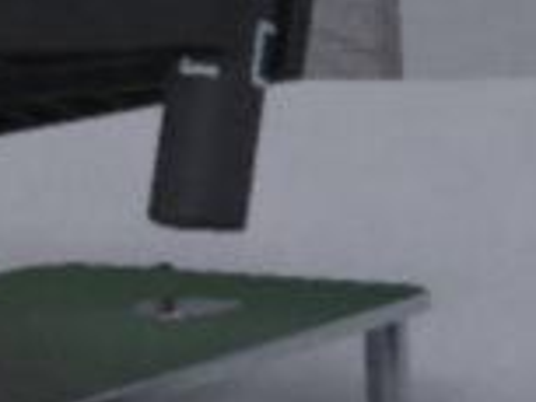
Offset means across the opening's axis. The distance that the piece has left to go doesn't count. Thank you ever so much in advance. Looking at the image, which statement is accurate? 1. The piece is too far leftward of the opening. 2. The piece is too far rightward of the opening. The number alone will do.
2
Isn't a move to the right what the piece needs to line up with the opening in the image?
No
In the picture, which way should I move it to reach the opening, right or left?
left
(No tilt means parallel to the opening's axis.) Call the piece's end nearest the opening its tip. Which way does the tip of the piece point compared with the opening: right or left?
Left
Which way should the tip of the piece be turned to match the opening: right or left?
Right
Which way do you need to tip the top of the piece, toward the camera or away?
toward
